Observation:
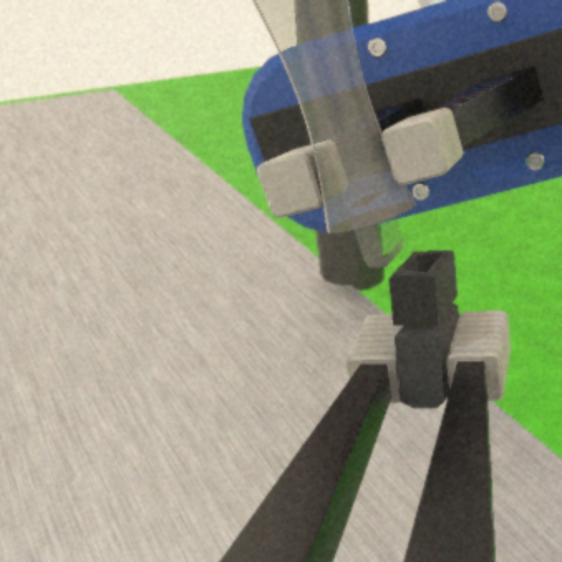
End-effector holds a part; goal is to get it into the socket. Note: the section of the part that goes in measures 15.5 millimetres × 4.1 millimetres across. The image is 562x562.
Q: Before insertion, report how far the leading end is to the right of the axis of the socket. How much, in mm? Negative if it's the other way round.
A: -6.3

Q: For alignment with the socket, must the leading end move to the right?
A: yes

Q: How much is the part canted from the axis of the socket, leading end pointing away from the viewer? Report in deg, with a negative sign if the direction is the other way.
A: -1.8

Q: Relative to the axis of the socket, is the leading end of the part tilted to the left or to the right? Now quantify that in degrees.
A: right, 12.1°

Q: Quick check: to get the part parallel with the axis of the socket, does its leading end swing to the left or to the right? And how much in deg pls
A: left, 12.1°
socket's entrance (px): [422, 262]
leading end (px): [385, 259]
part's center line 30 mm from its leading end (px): [329, 82]
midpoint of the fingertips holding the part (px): [350, 169]
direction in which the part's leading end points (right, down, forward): [0.26, 0.91, 0.33]
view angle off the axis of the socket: 77.7°
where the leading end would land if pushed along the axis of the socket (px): [385, 262]
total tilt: 12.3°
